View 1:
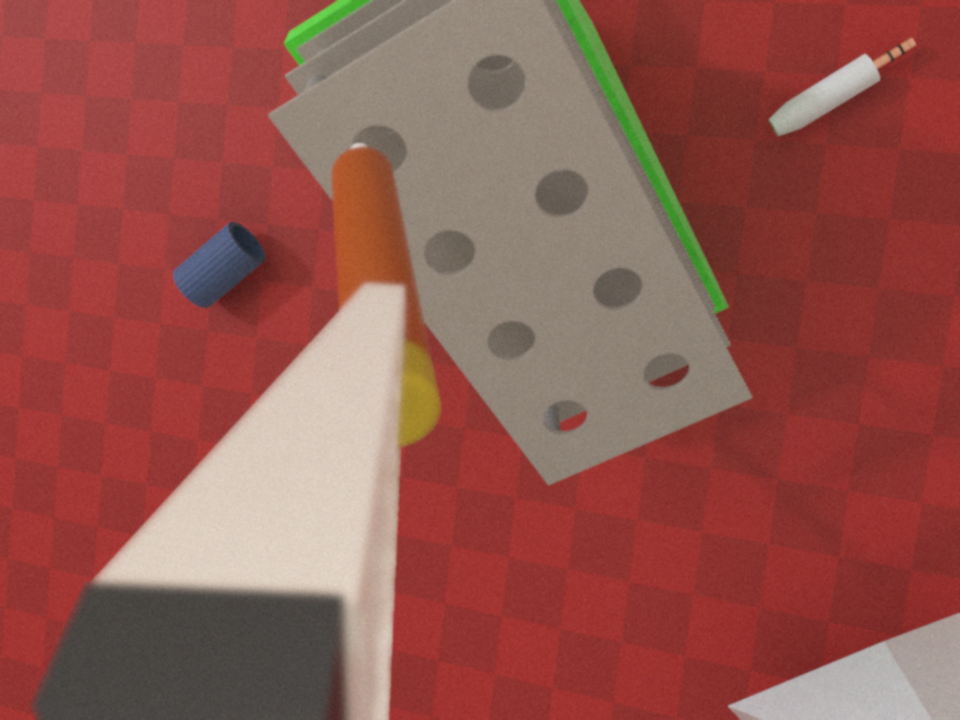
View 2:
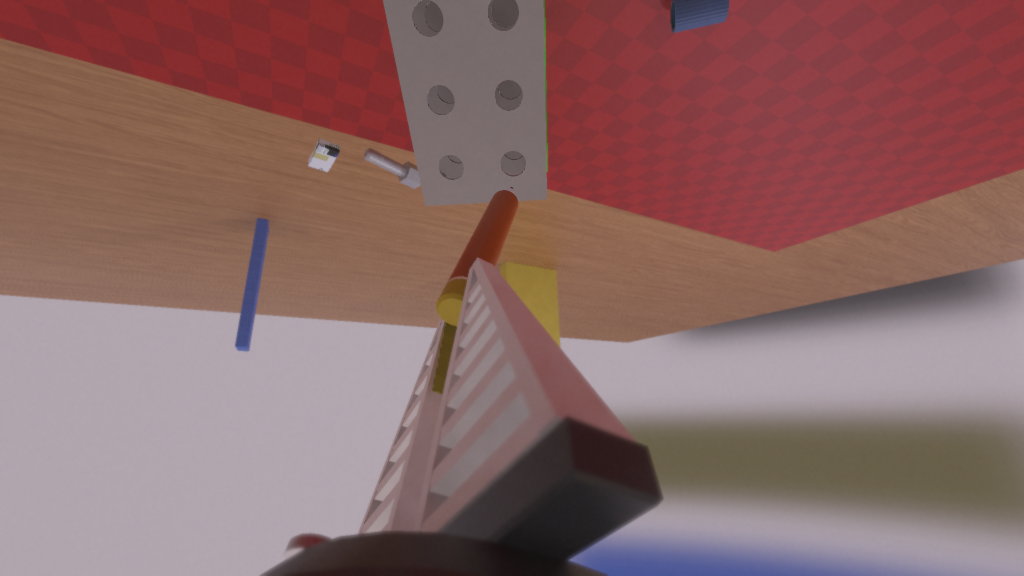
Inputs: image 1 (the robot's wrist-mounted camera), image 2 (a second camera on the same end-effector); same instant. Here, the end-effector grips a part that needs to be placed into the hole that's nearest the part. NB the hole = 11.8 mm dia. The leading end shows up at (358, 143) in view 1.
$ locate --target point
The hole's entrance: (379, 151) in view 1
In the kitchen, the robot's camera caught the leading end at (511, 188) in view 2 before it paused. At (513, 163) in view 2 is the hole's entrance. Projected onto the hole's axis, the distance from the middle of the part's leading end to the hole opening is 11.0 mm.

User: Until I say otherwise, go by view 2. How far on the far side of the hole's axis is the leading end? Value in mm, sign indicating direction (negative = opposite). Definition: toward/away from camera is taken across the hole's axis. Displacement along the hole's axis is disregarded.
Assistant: 7
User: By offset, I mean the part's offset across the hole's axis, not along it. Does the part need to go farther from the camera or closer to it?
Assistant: Closer to the camera, by 7 mm.
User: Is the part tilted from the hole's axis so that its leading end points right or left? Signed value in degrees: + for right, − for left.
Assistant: 8
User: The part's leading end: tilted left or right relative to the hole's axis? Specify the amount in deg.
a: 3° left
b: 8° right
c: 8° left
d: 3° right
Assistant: b
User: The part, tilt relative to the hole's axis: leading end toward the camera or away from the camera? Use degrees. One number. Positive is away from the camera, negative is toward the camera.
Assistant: 0
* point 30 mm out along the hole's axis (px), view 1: (368, 218)
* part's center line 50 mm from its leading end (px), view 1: (373, 258)
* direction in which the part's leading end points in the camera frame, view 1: [-0.16, -0.54, 0.82]
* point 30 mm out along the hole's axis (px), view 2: (511, 189)
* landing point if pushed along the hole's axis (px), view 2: (512, 179)
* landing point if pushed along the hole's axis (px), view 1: (362, 122)
